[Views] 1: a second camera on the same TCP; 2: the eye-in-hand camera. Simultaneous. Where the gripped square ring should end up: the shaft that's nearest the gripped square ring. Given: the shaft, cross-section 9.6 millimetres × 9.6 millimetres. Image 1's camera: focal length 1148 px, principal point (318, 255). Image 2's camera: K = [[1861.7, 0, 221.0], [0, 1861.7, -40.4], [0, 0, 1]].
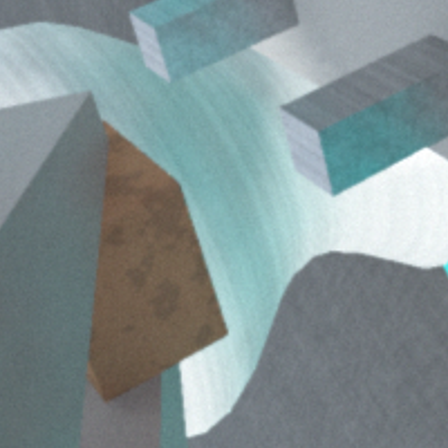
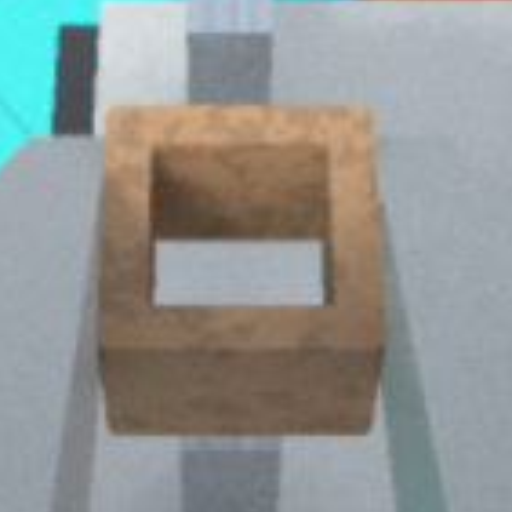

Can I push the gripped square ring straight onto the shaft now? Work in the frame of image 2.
Yes. It's lined up and straight, so guide it straight on.
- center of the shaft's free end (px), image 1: (305, 152)
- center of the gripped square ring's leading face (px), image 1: (165, 225)
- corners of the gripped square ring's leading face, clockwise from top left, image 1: (101, 116), (180, 181), (231, 338), (153, 260)
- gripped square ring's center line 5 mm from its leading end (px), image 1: (128, 244)
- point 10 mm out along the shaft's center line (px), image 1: (238, 186)
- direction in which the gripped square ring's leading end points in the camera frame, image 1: [0.83, -0.45, 0.33]
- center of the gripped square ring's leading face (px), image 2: (238, 316)
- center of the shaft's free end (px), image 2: (230, 402)
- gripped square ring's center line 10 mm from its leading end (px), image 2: (239, 260)
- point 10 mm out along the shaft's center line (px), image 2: (230, 355)
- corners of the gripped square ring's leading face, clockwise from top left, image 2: (115, 205), (361, 205), (373, 437), (106, 437)
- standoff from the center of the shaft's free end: 20.8 mm
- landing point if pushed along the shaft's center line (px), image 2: (237, 418)
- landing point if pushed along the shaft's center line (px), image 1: (311, 152)
